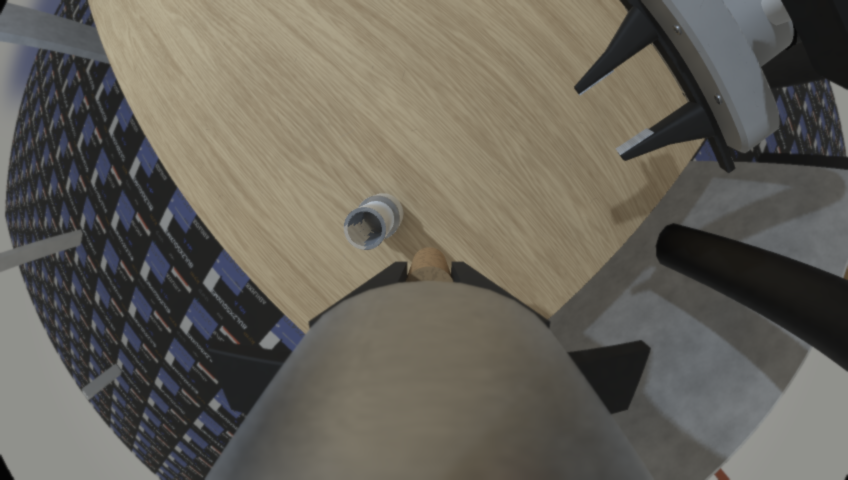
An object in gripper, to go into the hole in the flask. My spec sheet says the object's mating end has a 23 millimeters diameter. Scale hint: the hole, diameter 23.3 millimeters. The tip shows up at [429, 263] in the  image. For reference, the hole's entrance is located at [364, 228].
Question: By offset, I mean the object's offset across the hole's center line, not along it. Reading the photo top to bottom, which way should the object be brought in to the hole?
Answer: Toward the top

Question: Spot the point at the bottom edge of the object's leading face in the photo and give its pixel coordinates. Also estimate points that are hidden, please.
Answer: [429, 279]

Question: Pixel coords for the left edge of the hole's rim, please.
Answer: [347, 229]

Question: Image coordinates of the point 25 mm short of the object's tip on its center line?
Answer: [429, 276]

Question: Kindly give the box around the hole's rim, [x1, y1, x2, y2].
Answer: [347, 211, 381, 246]

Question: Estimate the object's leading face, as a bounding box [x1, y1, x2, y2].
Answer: [412, 247, 446, 279]

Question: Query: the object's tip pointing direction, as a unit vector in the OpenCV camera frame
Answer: [0.00, -0.19, 0.98]

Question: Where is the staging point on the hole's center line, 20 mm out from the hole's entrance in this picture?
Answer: [357, 234]

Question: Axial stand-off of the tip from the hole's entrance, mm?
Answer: 10.9 mm

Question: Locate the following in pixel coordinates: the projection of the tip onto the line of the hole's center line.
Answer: [360, 232]

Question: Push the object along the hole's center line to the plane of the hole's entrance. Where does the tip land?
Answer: [429, 258]
